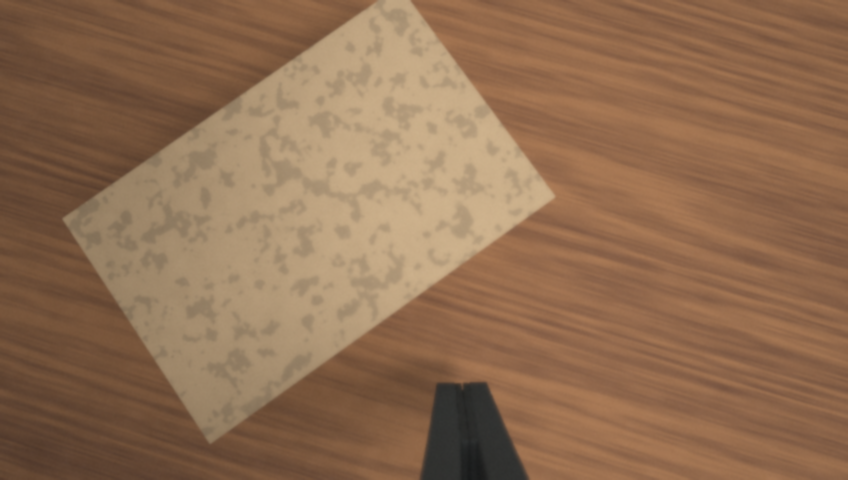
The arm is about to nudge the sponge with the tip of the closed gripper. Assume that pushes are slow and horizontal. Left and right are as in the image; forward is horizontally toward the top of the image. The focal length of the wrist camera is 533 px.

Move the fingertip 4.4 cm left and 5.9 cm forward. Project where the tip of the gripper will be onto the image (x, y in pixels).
[281, 163]

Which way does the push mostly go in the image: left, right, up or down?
up

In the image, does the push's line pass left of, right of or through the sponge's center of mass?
Through it

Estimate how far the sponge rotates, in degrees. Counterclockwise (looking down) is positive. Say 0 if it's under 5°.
0

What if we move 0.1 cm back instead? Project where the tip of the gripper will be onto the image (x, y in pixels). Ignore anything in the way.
[462, 417]
